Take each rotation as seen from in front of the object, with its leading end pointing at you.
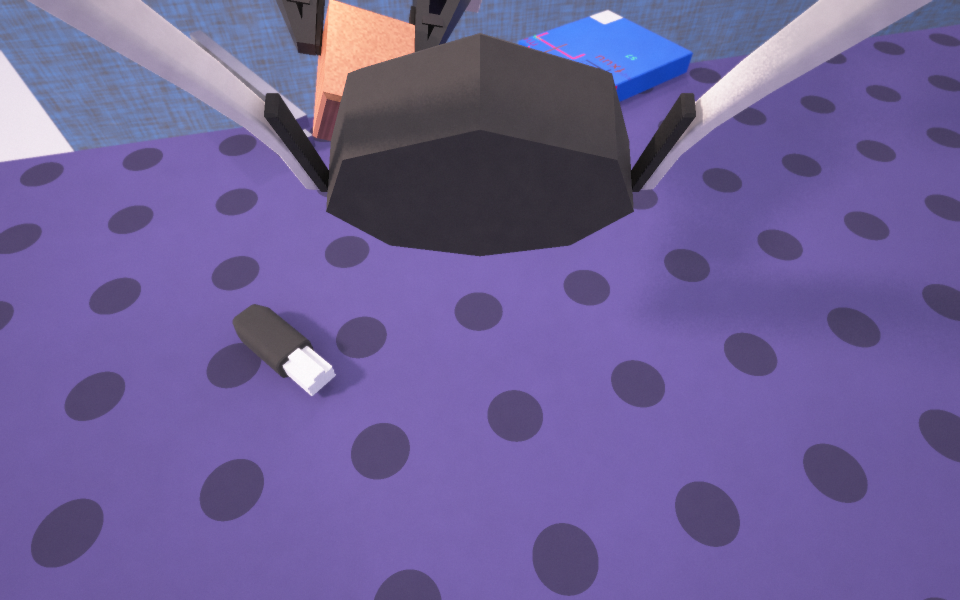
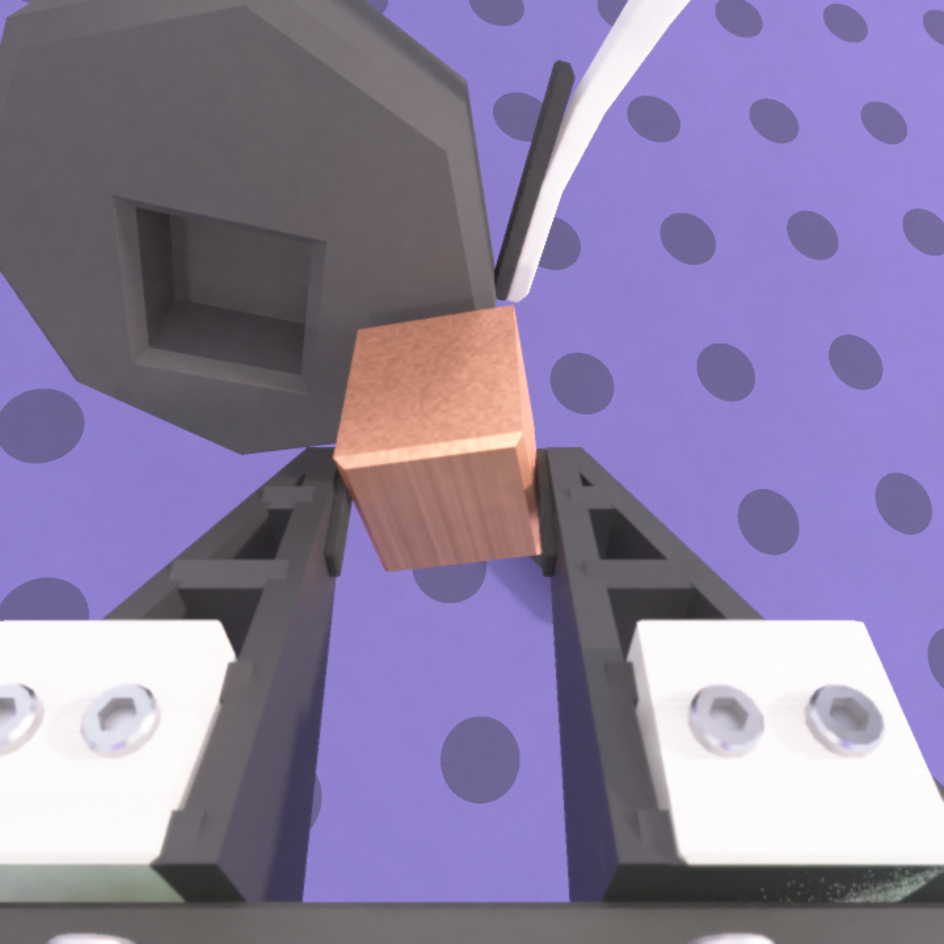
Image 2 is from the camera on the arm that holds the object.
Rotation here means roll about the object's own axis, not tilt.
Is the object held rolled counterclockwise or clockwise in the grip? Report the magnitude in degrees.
Clockwise, 11°
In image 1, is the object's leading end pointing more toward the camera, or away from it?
Toward
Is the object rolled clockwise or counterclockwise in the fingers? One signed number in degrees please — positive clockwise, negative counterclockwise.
11
